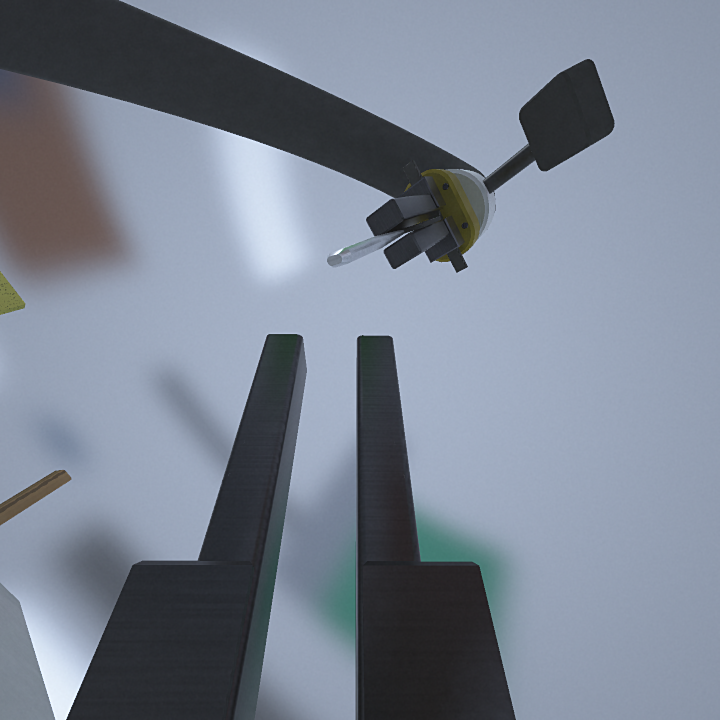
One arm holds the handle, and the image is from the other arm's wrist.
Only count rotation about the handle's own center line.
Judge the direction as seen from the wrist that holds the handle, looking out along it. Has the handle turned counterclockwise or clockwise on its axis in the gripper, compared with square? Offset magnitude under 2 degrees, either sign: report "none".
counterclockwise
